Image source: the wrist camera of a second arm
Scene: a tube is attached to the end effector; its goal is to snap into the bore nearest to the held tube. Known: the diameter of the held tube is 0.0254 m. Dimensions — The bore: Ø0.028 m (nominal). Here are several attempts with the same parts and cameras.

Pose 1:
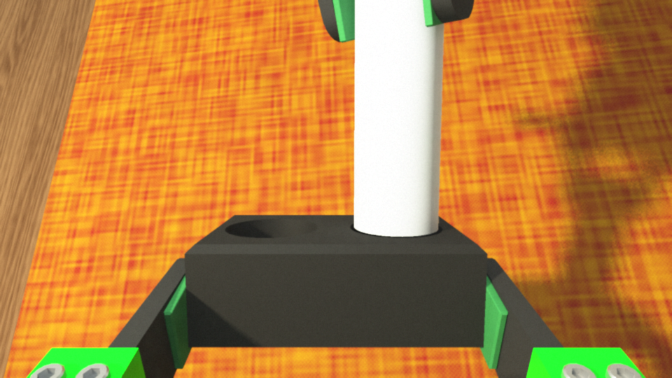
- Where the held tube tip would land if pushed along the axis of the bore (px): (395, 227)

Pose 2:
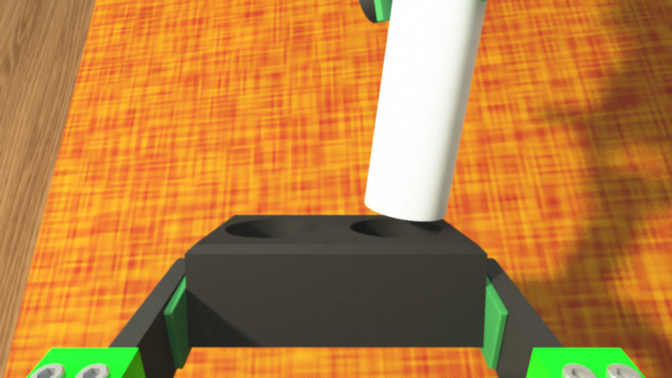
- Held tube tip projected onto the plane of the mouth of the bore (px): (404, 224)
